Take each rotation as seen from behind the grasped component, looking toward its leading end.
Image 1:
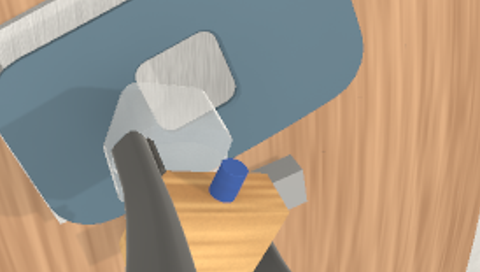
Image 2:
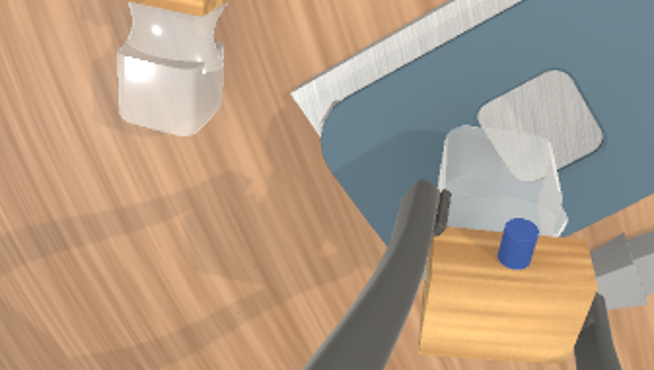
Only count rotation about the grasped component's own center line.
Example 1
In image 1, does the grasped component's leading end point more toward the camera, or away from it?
Away
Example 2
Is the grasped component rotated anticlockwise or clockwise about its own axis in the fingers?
Anticlockwise
